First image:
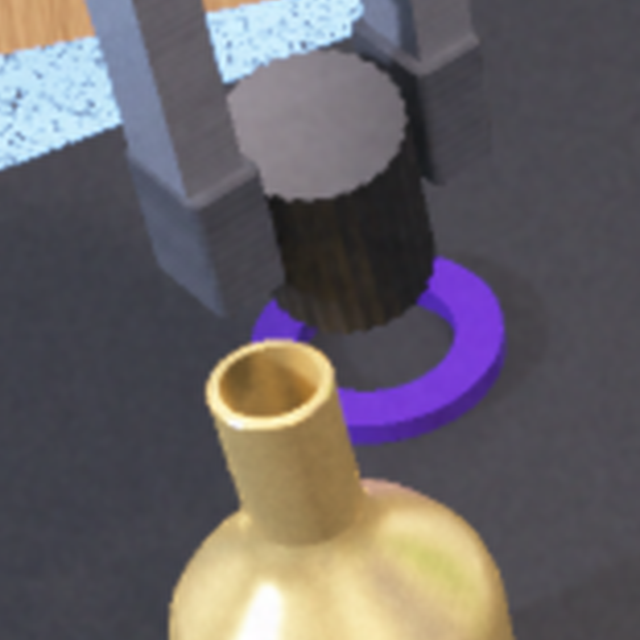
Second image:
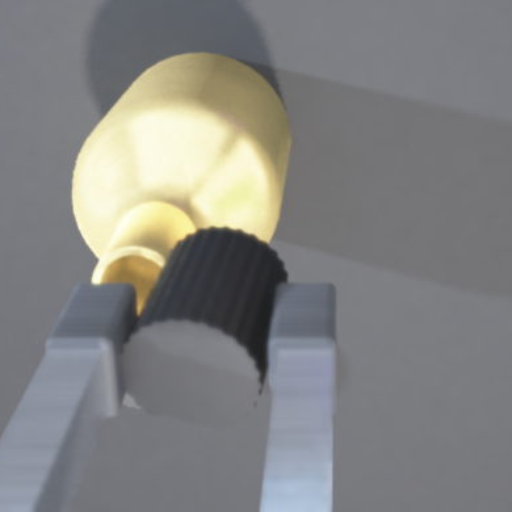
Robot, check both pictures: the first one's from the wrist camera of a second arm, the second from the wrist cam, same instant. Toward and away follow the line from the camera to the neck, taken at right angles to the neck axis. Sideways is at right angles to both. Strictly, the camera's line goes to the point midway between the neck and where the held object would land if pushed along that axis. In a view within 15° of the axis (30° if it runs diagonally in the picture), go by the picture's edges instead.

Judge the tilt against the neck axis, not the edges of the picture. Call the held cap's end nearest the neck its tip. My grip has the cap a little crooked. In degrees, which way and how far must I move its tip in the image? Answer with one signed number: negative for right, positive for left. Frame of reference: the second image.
3°

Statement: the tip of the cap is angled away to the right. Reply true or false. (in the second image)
true

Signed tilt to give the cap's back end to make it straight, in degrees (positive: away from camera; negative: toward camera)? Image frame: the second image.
-11°

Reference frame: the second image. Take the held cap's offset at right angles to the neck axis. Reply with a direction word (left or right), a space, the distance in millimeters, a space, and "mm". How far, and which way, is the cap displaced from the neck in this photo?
right 14 mm

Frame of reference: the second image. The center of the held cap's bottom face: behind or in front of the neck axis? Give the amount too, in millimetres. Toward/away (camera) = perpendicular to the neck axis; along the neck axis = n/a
In front, 10 mm
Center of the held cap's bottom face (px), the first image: (349, 261)
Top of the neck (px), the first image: (269, 382)
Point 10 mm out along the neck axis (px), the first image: (249, 313)
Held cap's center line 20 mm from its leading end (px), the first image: (316, 140)
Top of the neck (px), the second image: (135, 287)
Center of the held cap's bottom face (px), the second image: (227, 278)
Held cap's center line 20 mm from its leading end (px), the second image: (194, 364)
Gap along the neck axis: 5 mm
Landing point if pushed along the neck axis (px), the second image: (230, 264)
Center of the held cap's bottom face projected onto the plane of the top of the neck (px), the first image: (357, 296)
